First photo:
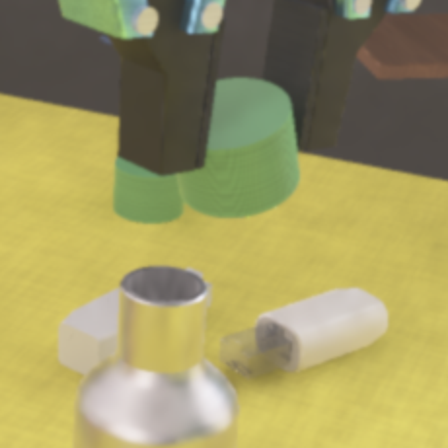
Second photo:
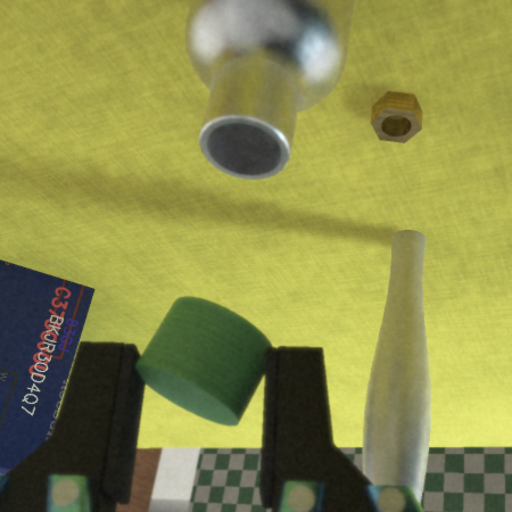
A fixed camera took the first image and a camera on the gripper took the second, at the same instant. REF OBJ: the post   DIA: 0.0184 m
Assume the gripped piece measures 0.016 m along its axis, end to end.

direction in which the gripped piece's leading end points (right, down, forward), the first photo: [0.20, 0.80, 0.57]
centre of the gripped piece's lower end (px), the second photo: [224, 329]
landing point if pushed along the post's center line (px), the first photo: [228, 321]
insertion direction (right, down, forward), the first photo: [-0.03, 0.92, 0.39]
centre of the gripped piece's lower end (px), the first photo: [239, 181]
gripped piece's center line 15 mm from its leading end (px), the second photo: [189, 391]
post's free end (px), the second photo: [244, 150]
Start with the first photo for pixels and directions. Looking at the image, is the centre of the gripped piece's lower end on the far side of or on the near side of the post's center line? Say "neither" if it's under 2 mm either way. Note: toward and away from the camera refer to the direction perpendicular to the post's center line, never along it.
near side
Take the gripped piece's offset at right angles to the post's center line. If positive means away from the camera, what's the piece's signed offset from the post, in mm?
-14.0 mm
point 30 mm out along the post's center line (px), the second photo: [217, 279]
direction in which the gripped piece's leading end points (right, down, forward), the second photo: [0.43, -0.82, 0.38]
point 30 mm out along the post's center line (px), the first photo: [171, 151]
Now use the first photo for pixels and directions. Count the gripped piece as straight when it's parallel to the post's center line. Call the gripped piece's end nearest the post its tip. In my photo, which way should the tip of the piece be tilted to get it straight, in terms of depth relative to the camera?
Toward the camera
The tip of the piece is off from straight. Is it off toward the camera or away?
away
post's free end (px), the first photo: [163, 284]
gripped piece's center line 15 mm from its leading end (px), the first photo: [229, 117]
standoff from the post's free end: 30.3 mm
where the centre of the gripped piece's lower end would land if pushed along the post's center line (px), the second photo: [248, 209]
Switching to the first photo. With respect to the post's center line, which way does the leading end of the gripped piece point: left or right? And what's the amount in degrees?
right, 11 degrees
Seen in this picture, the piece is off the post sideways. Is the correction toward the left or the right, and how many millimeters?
Toward the left, 13.6 mm
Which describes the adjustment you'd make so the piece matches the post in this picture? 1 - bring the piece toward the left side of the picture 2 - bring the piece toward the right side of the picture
1
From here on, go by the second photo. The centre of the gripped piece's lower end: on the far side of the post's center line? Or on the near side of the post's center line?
far side
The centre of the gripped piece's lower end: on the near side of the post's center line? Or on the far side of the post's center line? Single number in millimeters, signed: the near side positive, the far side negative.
-19.3
